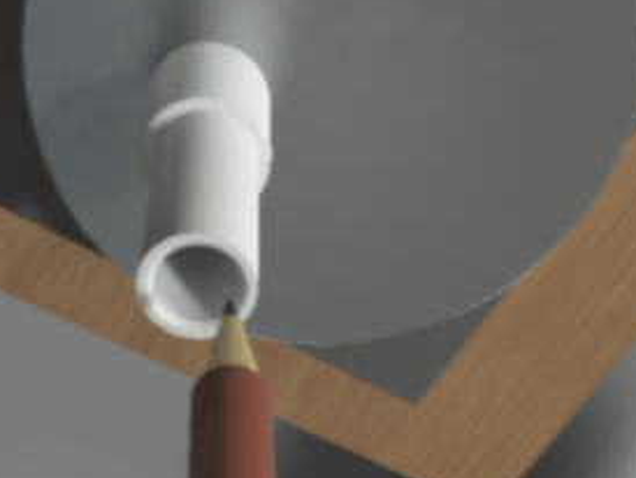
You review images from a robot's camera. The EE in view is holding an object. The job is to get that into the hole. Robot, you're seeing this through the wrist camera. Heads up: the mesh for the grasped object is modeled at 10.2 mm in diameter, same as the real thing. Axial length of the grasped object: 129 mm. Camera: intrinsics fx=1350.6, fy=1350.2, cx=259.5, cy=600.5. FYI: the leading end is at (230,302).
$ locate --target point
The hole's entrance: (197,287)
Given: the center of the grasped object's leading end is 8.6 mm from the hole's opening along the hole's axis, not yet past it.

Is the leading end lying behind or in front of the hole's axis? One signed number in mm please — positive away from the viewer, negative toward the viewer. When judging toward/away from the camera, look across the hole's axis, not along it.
-3.3
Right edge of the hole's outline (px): (241,289)
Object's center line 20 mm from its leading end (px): (230,380)
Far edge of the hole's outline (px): (195,325)
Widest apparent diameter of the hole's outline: 90 px
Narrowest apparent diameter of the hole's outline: 77 px
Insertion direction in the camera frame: [0.00, -0.71, 0.70]
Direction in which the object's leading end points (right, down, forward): [-0.02, -0.67, 0.74]
